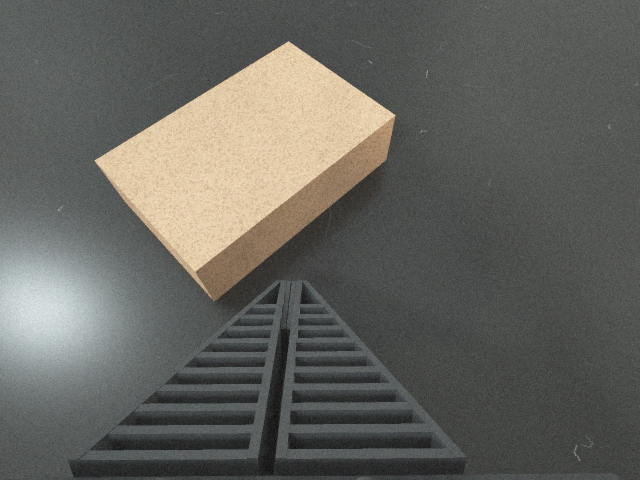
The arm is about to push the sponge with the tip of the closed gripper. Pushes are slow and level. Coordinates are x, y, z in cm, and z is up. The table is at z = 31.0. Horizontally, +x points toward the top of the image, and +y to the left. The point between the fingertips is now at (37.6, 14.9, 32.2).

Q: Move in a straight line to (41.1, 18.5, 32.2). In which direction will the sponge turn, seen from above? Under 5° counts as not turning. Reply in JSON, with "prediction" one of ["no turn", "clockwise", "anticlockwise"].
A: {"prediction": "clockwise"}
